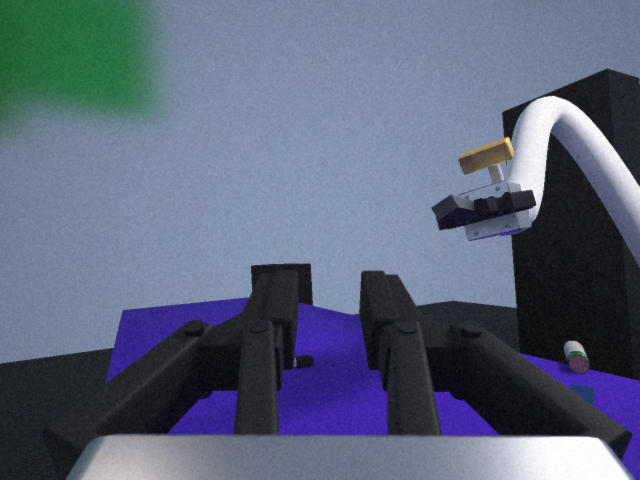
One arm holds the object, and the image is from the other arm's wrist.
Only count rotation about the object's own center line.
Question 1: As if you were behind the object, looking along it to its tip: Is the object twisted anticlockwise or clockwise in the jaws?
clockwise
